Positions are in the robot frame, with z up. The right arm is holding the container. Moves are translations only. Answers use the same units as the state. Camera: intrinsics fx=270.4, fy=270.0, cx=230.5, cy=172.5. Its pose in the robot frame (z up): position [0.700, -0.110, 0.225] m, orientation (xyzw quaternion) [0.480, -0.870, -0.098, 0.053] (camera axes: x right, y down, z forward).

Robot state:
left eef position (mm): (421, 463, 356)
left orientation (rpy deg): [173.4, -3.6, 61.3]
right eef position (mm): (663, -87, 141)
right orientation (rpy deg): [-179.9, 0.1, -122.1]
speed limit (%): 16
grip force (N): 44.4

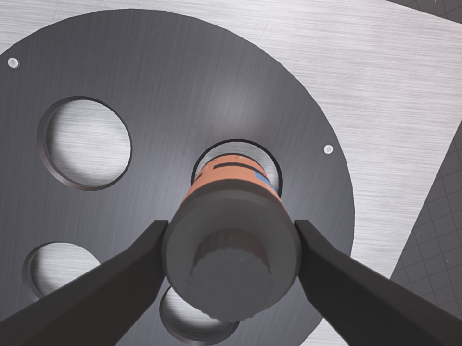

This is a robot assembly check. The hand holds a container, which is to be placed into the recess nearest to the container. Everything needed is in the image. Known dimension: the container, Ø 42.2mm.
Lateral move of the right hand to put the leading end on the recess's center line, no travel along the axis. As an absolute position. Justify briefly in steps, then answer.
Now at (663, -87, 141)
Move by (-1, -2, 0)
x: 663 - 1 = 662
y: -87 - 2 = -89
z: 141 + 0 = 141
Answer: (662, -89, 141)

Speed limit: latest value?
16%
